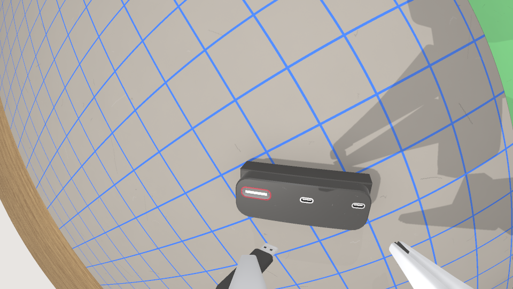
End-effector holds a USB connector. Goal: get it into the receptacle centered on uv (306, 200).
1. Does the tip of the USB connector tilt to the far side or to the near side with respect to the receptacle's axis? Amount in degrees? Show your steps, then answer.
Tip at (271, 246)
10 mm back along its center line: (260, 258)
If it were straight, that would be at (267, 259)
The difference has a component of 2.0 px to the far side
At about 1.4 px/mm, that's 2.0 / 1.4 = 1.4 mm
Its tail end leans asin(1.4 / 10) = 8° that way, so its tip points to the near side
Answer: 8° to the near side

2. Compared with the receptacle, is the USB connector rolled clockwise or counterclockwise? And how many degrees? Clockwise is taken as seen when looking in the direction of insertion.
3° counterclockwise

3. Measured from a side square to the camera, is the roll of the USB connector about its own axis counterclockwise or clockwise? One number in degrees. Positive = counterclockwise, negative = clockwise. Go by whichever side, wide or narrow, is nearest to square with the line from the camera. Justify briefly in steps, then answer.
Across its tip, its midline runs from (265, 243) to (278, 249)
Square to the camera, that would run from (265, 241) to (277, 251)
So it's rolled about 30° counterclockwise
Answer: +30

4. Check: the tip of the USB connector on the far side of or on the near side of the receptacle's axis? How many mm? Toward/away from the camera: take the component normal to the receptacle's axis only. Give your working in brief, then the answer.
Tip at (271, 246), receptacle at (306, 200)
Gap along the axis ≈ 66.0 mm
Pushed straight in, it lands at (291, 188)
Its miss has a component of 7.5 px to the near side
Scale that way ≈ 1.17 px/mm
Offset = 7.5 / 1.17 = 6.4 mm
Answer: 6.4 mm to the near side

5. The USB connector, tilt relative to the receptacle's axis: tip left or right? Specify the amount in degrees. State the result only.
19° right

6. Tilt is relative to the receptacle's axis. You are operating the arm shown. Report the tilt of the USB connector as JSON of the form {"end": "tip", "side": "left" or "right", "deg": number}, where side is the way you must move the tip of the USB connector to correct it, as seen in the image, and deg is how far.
{"end": "tip", "side": "left", "deg": 19}
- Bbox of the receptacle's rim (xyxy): [301, 198, 312, 202]
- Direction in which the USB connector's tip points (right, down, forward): [0.58, -0.34, 0.74]
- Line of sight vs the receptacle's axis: 30°
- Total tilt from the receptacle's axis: 21°
